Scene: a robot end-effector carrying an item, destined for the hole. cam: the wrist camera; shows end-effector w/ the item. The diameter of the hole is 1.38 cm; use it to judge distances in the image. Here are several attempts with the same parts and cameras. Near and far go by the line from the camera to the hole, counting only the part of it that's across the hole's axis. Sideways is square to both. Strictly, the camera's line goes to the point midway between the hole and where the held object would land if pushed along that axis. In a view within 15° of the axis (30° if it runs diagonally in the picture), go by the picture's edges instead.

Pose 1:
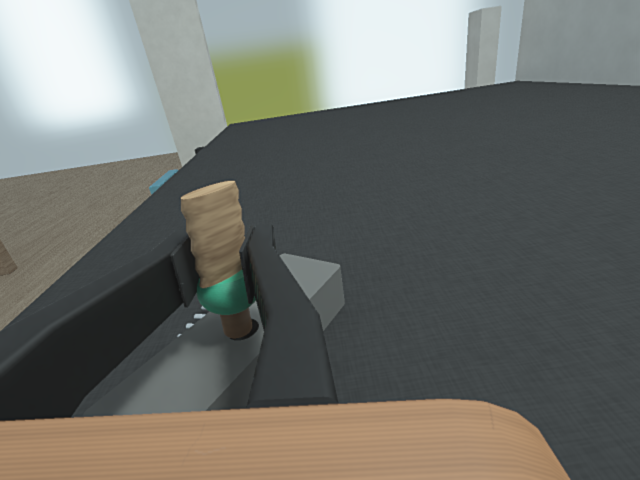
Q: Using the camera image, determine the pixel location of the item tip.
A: (238, 329)
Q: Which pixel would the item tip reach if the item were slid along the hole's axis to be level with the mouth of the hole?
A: (238, 330)
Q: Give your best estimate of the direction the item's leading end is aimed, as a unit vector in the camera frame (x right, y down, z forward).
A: [0.06, 0.91, 0.42]
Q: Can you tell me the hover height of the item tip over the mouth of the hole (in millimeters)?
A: 0.6 mm

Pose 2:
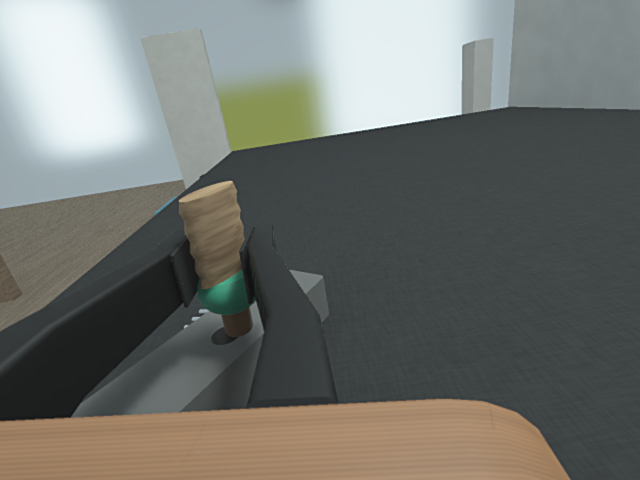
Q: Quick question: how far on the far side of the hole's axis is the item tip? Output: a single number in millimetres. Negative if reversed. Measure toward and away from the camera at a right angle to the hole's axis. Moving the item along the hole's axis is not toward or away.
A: -7.4
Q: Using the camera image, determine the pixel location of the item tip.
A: (239, 327)
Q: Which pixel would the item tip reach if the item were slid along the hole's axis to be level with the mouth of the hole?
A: (242, 338)
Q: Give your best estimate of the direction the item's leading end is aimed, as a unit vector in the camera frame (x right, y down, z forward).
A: [0.07, 0.89, 0.45]
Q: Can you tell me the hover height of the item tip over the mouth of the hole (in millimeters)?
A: 6.1 mm

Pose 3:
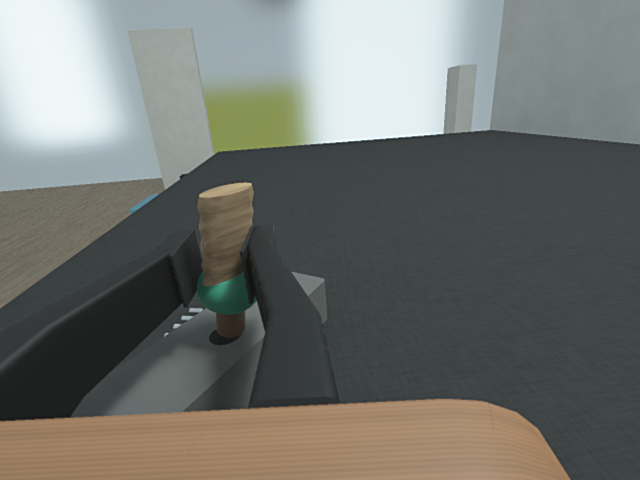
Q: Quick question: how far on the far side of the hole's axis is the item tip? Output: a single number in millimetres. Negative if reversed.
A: 1.0
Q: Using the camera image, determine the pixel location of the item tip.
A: (231, 328)
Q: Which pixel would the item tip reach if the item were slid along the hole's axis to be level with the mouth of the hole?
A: (231, 331)
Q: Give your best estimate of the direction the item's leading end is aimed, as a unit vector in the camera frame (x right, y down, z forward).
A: [-0.09, 0.90, 0.43]
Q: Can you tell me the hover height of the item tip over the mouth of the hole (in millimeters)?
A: 1.7 mm

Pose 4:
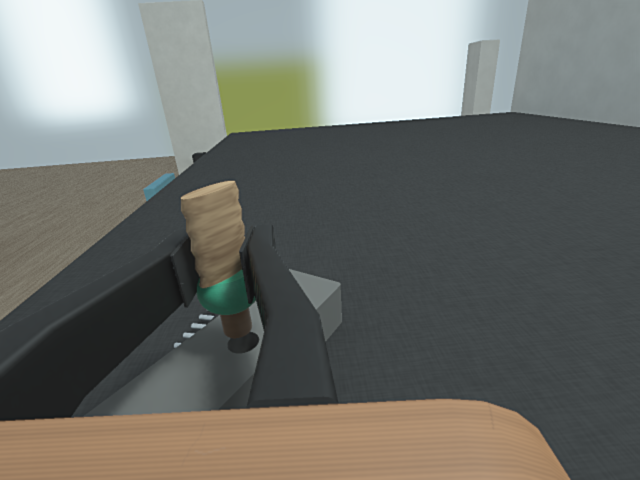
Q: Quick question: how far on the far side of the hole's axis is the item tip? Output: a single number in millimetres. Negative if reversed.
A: 1.3
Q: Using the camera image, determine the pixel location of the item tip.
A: (238, 329)
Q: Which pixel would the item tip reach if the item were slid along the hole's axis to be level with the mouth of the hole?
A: (240, 340)
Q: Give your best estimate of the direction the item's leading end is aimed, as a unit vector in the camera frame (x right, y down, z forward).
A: [0.06, 0.91, 0.42]
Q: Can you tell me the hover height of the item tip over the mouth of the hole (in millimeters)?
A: 6.4 mm

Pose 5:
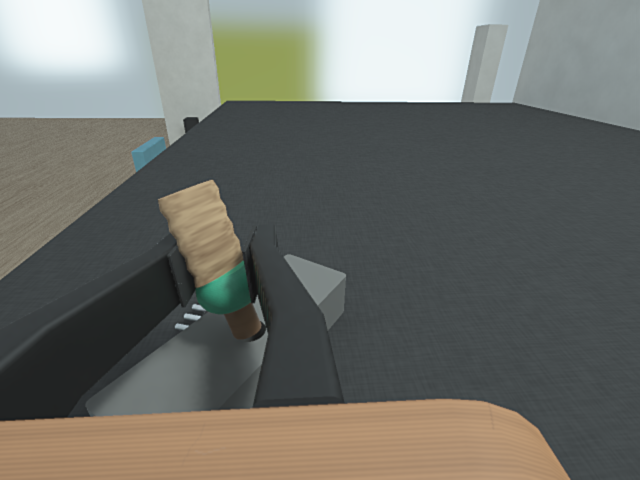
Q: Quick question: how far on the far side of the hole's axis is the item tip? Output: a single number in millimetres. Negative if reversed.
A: -4.0
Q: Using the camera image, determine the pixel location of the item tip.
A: (247, 330)
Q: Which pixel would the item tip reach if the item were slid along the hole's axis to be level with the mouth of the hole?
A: (248, 337)
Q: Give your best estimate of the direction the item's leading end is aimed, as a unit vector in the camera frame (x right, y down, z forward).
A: [0.29, 0.91, 0.30]
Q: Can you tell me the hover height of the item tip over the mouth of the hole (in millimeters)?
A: 3.6 mm

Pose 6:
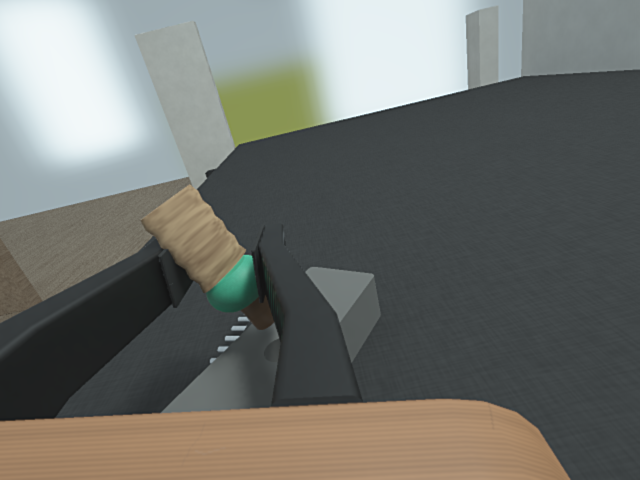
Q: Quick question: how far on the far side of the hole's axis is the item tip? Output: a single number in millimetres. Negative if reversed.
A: 10.5
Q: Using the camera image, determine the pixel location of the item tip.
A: (268, 319)
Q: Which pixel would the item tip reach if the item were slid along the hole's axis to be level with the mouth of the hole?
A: (273, 334)
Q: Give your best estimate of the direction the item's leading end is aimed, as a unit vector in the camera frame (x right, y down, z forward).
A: [0.54, 0.77, 0.36]
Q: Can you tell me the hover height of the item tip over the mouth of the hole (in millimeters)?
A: 8.4 mm

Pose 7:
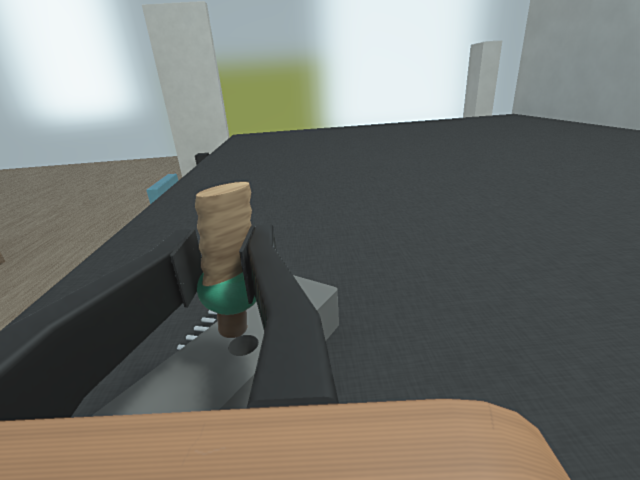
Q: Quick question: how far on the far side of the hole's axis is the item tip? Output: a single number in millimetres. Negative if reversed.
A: -3.7
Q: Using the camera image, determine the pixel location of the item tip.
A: (232, 329)
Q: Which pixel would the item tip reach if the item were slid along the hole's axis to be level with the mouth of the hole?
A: (237, 352)
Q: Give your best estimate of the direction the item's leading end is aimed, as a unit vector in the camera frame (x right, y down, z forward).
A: [-0.06, 0.91, 0.42]
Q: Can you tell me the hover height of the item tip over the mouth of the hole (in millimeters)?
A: 12.9 mm

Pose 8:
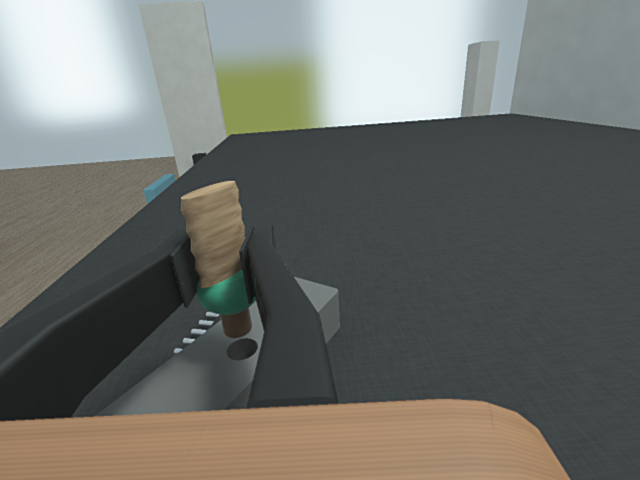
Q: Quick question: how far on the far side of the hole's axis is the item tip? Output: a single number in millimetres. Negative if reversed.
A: 0.0
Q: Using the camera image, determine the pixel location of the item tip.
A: (238, 329)
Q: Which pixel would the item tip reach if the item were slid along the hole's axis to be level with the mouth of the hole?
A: (242, 348)
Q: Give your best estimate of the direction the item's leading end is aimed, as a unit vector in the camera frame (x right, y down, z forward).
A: [0.06, 0.91, 0.42]
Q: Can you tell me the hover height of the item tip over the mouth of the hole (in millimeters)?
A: 11.0 mm
